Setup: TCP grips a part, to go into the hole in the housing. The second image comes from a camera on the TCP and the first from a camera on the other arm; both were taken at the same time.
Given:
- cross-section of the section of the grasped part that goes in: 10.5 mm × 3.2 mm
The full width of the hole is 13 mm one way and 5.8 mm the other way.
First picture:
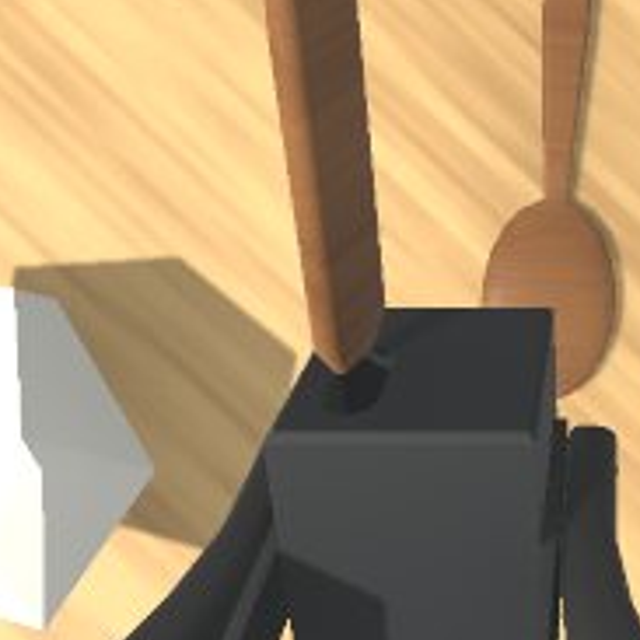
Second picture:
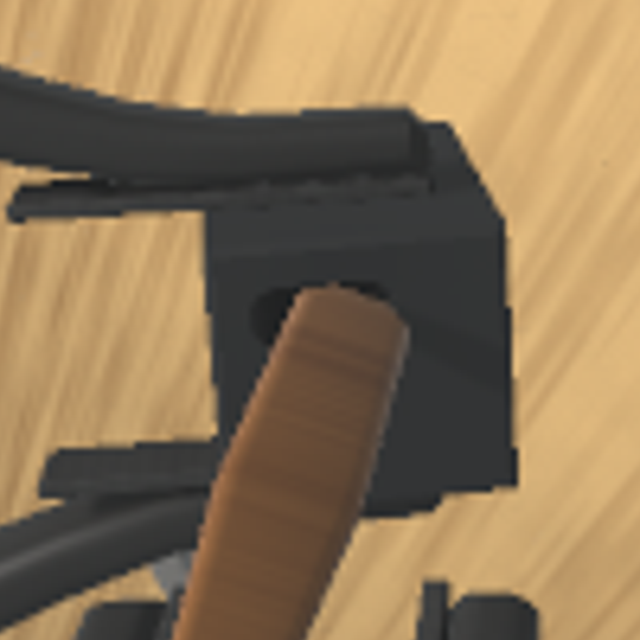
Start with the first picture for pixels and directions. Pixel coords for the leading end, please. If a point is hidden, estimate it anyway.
[354, 354]

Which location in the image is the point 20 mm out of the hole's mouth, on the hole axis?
[339, 202]

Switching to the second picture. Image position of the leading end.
[358, 303]

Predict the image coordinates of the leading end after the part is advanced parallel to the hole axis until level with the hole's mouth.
[357, 299]

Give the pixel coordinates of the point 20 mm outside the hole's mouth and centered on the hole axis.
[337, 392]

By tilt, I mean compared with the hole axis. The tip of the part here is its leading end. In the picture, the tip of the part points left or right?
right

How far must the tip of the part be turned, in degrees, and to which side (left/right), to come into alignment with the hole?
13 degrees, left

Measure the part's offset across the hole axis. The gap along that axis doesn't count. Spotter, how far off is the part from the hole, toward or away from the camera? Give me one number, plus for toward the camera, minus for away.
+0.7 mm

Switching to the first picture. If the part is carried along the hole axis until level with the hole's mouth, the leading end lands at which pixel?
[355, 364]

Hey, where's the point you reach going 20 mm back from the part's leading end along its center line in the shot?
[335, 199]

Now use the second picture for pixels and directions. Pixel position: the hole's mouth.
[322, 315]

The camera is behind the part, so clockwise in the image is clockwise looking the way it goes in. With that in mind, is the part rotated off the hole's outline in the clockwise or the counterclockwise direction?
It's rotated off in the clockwise direction.

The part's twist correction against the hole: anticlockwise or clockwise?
The twist correction is anticlockwise.

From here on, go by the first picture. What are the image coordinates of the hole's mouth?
[358, 379]

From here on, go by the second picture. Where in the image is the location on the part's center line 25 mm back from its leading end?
[315, 422]

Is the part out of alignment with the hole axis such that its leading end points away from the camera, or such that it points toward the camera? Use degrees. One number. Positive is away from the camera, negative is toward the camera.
-1

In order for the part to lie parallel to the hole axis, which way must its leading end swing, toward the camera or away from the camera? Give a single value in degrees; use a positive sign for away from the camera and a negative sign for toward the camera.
1
